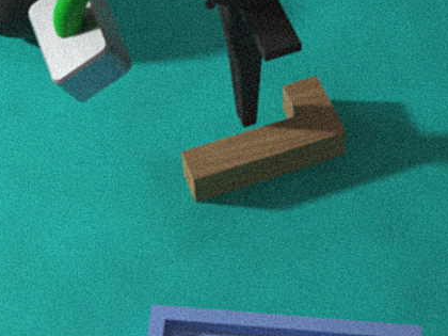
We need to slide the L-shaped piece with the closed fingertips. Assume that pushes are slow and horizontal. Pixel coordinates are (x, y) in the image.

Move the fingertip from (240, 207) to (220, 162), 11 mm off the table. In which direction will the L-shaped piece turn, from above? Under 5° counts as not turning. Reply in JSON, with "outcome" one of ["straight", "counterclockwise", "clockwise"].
{"outcome": "clockwise"}
